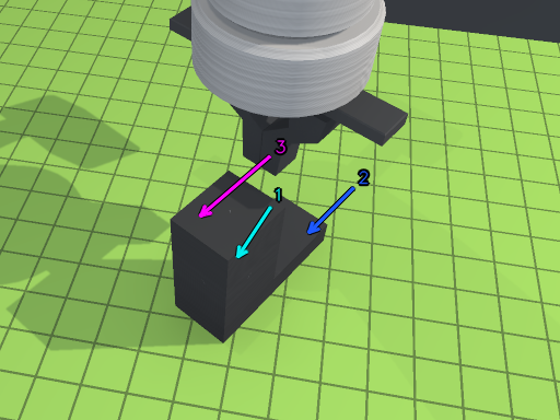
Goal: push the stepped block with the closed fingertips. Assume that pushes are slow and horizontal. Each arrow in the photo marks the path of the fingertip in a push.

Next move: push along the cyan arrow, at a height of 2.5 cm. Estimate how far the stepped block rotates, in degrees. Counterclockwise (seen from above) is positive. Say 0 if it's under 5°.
0
